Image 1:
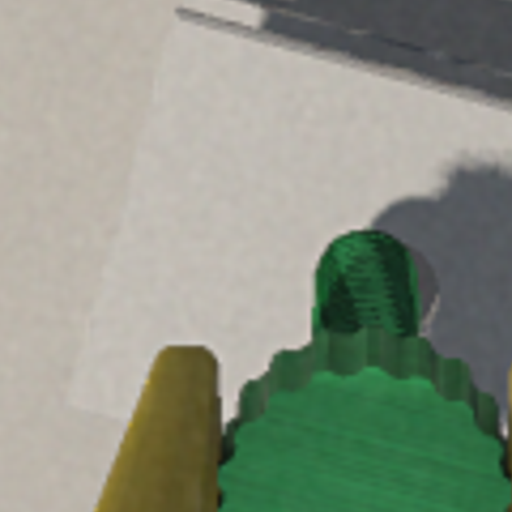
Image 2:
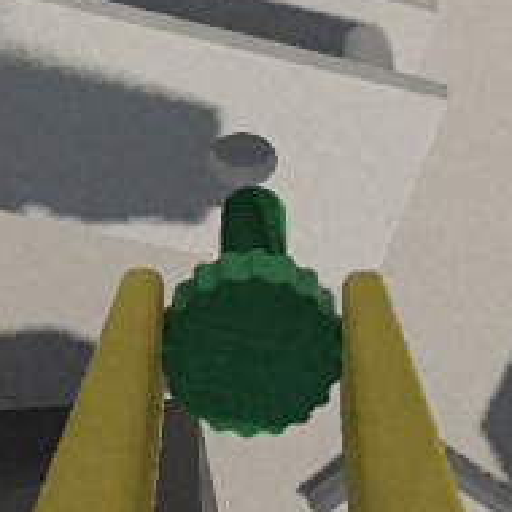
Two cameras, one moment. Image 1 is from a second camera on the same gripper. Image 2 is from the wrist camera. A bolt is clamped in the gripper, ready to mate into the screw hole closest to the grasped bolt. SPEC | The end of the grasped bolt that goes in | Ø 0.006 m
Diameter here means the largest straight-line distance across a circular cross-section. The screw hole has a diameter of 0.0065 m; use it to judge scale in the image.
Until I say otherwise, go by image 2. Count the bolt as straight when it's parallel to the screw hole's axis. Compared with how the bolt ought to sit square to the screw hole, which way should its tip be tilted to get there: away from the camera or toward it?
Toward it
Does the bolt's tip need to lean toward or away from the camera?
It needs to lean toward the camera.
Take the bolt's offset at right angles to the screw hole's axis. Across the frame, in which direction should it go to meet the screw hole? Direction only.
left
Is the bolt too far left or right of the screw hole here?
right
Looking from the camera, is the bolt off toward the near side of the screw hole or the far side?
Far side
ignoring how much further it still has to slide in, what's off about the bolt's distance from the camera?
it's too far
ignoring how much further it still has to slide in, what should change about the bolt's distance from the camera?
make it closer
